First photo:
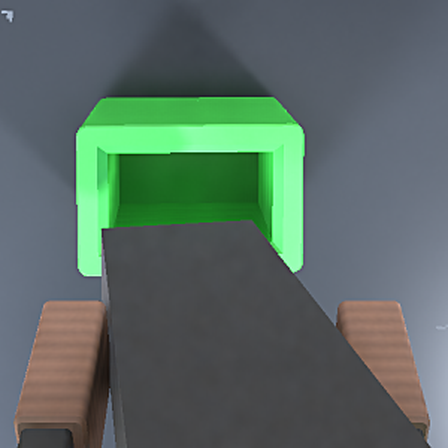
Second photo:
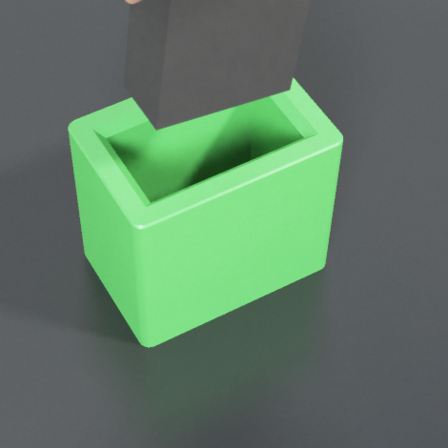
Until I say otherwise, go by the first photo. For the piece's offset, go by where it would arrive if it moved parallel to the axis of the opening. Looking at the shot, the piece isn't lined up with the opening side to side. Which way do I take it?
Right
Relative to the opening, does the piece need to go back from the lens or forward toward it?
Forward toward the lens, 6 mm.
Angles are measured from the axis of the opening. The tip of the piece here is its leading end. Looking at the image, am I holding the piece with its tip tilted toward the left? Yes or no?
Yes
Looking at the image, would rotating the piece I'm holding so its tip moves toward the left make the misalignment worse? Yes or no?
Yes
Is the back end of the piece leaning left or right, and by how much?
Right, 7°
